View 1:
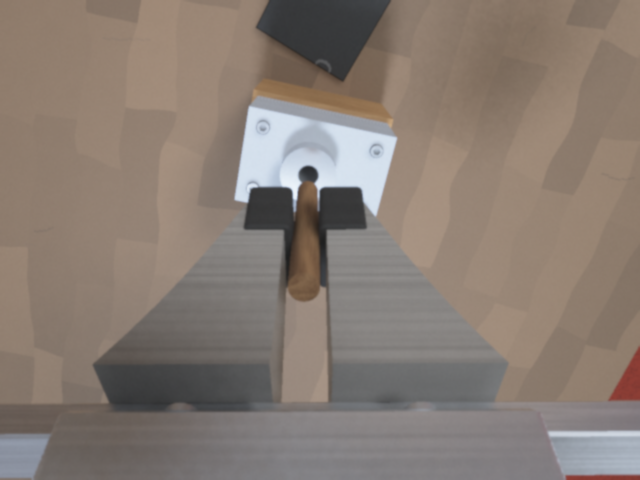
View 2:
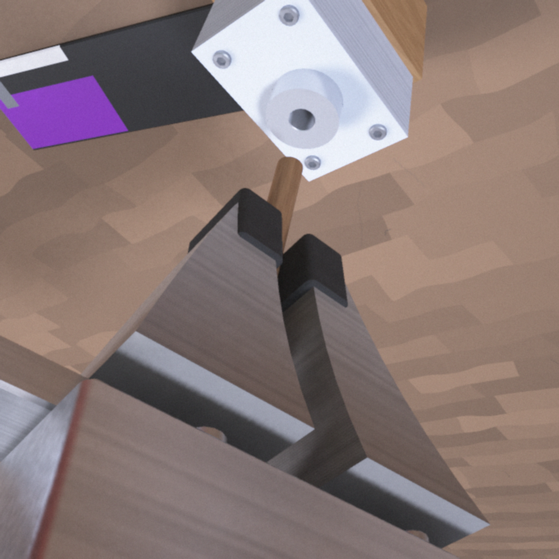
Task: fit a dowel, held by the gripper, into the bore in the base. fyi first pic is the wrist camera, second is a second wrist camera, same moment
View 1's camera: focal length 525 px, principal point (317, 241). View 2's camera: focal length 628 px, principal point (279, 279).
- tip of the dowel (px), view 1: (307, 191)
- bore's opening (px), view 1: (308, 175)
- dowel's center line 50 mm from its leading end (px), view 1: (304, 265)
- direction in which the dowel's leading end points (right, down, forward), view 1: [-0.01, -0.39, 0.92]
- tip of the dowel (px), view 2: (290, 166)
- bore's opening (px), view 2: (302, 120)
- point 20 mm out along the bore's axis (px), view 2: (288, 176)
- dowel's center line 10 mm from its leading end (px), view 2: (282, 197)
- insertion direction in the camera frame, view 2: [0.18, -0.78, 0.60]
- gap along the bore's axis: 16.8 mm
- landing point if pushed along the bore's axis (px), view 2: (301, 119)
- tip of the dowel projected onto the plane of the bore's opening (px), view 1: (308, 175)
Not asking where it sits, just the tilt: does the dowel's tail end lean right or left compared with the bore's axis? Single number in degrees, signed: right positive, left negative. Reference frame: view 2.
0
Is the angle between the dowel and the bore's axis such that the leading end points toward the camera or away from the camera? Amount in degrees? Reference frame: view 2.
0°
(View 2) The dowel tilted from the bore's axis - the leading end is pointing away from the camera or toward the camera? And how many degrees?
0°
